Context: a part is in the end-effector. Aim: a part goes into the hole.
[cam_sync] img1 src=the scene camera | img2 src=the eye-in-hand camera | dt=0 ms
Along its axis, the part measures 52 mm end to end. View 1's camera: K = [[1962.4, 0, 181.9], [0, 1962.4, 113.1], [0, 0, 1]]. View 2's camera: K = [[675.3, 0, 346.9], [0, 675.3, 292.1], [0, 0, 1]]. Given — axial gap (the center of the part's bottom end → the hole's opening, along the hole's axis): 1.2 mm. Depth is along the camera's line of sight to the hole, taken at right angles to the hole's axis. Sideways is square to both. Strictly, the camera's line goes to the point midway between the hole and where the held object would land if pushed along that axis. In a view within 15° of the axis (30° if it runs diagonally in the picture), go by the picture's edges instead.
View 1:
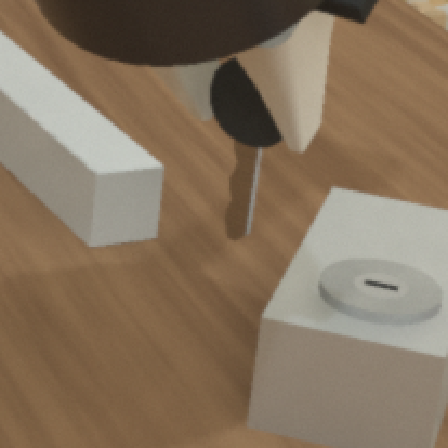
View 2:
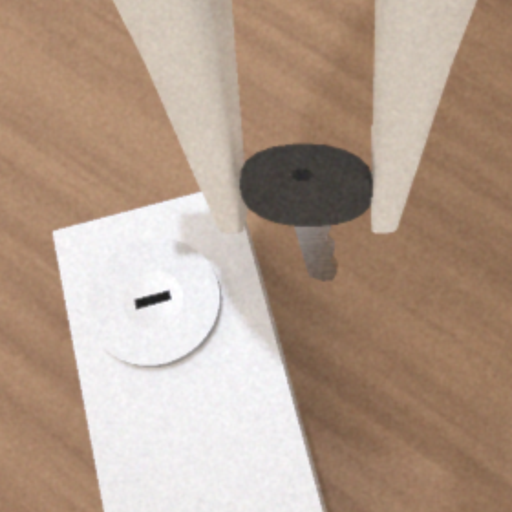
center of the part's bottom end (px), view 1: [233, 238]
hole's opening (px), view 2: [153, 299]
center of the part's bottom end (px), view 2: [327, 277]
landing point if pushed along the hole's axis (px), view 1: [232, 242]
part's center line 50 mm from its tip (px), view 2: [300, 159]
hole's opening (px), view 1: [381, 285]
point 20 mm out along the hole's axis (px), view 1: [392, 213]

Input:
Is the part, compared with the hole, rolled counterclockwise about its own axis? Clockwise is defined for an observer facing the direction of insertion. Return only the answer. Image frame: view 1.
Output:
no

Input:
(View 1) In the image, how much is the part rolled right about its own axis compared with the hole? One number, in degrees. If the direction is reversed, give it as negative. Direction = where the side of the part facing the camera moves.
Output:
-16.6
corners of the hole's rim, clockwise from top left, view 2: [133, 299], [169, 289], [172, 300], [135, 310]

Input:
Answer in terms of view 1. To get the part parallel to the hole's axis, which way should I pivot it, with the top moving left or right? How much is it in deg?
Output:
left, 1.3°

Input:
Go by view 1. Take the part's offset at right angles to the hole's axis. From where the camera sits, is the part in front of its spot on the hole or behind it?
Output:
behind
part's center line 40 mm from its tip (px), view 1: [253, 102]
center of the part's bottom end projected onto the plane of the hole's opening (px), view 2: [327, 278]

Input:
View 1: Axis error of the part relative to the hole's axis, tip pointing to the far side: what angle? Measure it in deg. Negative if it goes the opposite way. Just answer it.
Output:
6.2

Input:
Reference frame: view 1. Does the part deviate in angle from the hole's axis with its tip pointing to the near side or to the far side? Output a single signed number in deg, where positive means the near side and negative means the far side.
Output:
-6.2
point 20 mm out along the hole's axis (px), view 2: [126, 272]

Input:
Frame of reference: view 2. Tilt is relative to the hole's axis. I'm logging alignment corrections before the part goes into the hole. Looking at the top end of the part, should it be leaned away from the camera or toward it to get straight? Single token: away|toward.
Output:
toward
